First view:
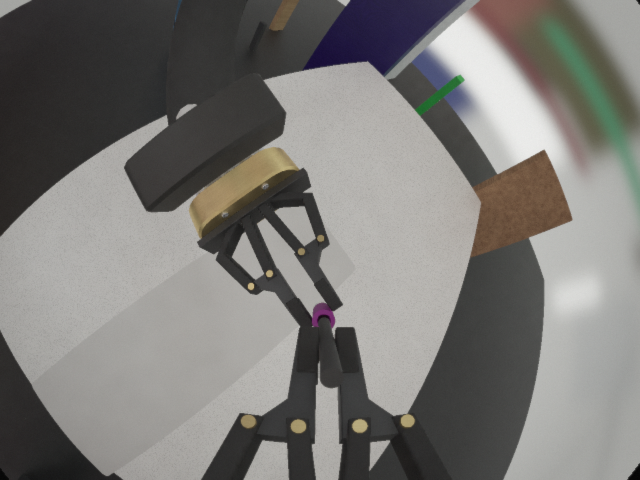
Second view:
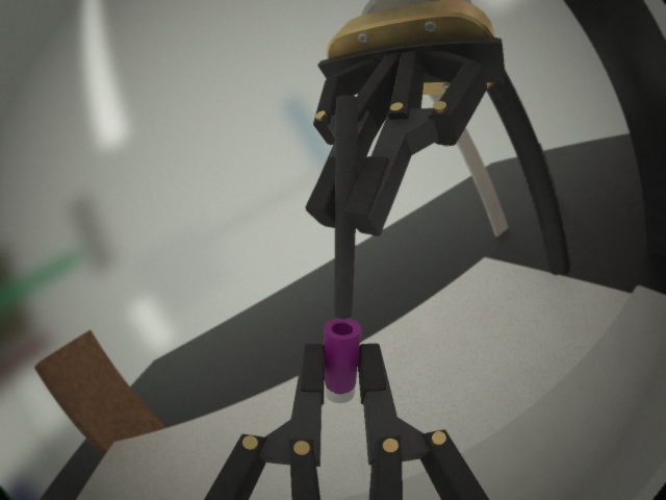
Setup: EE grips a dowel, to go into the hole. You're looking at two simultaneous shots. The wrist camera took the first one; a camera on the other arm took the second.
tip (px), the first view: (324, 323)
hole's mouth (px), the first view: (323, 320)
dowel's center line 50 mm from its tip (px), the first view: (328, 352)
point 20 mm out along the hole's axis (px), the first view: (324, 329)
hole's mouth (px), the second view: (342, 328)
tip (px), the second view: (342, 314)
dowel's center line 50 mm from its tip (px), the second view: (346, 168)
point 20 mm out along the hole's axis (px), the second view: (344, 280)
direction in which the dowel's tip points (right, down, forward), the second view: [-0.01, 0.96, 0.30]
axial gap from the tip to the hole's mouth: 6.4 mm
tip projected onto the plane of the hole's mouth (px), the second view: (342, 328)
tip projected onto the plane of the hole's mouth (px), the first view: (323, 320)

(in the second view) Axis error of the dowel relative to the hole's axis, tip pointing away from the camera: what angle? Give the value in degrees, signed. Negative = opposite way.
0

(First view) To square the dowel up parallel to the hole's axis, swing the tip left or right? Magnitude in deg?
0°
